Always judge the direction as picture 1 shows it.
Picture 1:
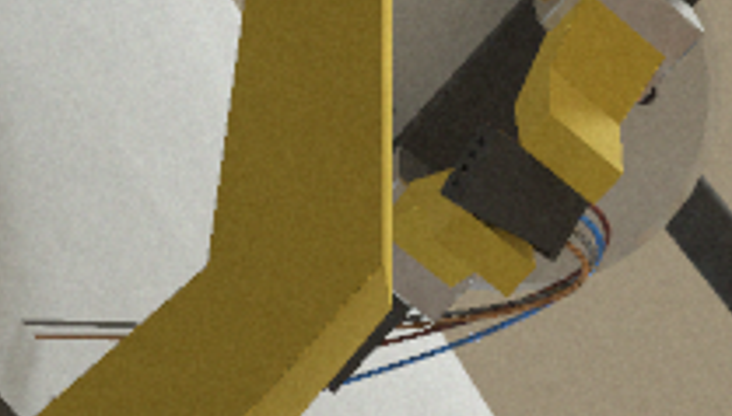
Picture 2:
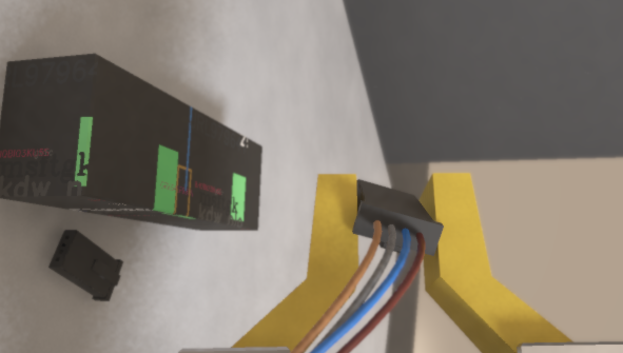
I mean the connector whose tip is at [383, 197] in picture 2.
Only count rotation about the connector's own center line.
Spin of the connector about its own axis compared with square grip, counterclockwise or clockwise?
Counterclockwise
